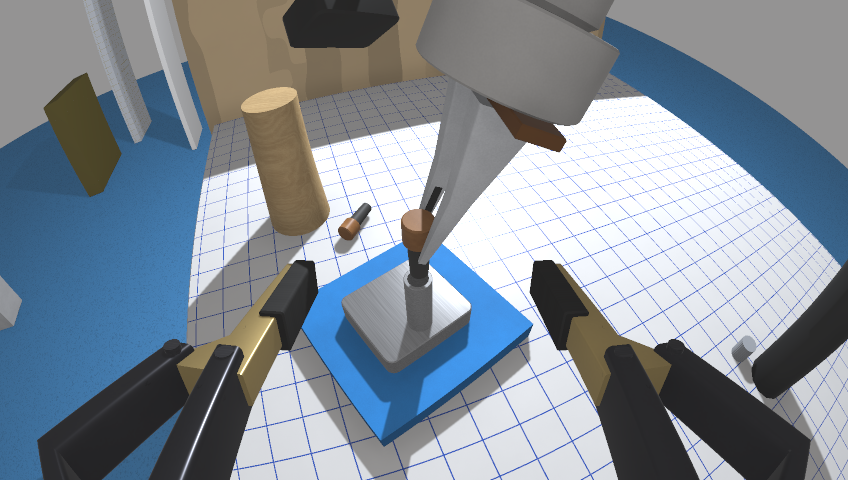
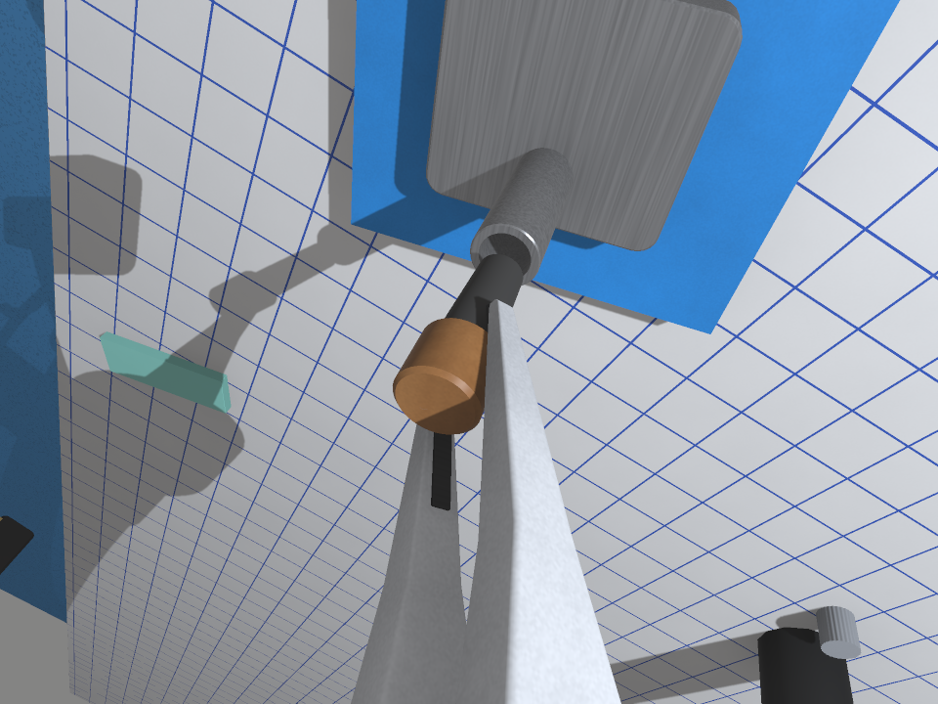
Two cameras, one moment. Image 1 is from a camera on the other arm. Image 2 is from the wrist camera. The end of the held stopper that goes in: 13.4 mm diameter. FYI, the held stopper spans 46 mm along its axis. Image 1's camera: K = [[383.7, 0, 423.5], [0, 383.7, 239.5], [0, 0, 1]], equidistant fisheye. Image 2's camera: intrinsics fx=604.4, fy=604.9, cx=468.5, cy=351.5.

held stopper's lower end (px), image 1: x=419, y=271
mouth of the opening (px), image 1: x=418, y=278
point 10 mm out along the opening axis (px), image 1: x=417, y=268
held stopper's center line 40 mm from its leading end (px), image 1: x=418, y=227
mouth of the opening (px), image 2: x=504, y=257
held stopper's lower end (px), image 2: x=500, y=274
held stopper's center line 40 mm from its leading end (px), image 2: x=445, y=383
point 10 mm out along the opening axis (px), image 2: x=494, y=278
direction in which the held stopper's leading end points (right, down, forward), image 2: [0.31, -0.64, 0.70]
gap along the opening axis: 7 mm
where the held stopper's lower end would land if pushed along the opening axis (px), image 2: x=507, y=260
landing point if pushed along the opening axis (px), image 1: x=419, y=278
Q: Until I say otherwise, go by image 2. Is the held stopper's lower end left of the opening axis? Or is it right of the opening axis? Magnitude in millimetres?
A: right, 1 mm
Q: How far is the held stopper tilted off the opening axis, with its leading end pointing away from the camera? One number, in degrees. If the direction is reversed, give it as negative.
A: -3
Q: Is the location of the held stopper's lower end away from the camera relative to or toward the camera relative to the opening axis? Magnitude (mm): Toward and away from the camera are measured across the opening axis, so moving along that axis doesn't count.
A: 0 mm
